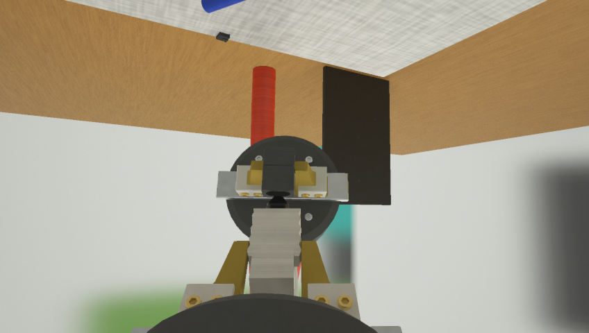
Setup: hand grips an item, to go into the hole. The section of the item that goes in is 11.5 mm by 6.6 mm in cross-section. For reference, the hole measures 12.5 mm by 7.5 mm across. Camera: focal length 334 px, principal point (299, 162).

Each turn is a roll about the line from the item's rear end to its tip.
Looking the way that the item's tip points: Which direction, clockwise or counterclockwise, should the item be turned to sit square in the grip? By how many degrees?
0°
